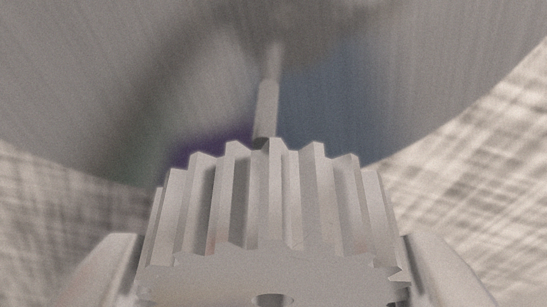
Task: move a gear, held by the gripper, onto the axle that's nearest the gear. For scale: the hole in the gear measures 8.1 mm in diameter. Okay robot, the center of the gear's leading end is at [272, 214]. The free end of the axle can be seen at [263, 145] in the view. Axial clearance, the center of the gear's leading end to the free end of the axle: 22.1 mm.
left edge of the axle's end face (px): [251, 144]
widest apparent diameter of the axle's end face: 23 px
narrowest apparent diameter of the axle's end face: 17 px
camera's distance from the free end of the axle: 9.9 cm
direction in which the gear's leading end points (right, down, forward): [0.00, -0.77, 0.64]
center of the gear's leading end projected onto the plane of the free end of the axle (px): [277, 146]
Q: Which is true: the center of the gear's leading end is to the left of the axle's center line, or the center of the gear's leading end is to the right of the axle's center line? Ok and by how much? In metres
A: right, 0.0037 m
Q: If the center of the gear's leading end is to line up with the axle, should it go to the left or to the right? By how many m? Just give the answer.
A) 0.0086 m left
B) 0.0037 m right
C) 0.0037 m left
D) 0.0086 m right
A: C
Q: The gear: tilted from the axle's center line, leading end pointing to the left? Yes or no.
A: yes
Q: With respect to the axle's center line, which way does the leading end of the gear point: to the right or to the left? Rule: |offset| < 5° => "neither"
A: neither
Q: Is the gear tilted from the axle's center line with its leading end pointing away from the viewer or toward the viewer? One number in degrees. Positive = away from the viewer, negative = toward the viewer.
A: -5.8
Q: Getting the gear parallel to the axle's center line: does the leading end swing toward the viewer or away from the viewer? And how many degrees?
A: away, 5.8°
